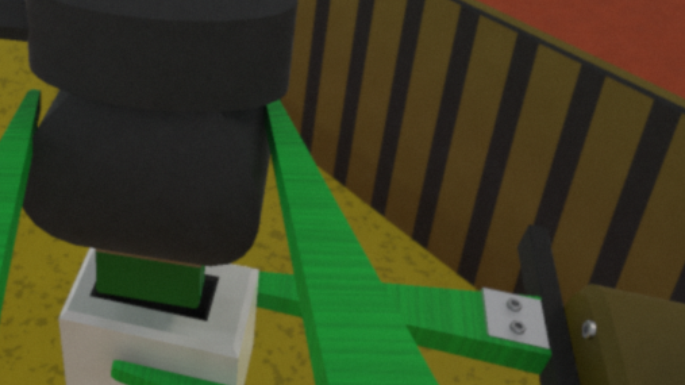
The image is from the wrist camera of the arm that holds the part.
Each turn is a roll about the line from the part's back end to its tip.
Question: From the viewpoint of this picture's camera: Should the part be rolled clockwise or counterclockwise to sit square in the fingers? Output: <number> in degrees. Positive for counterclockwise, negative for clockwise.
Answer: 11
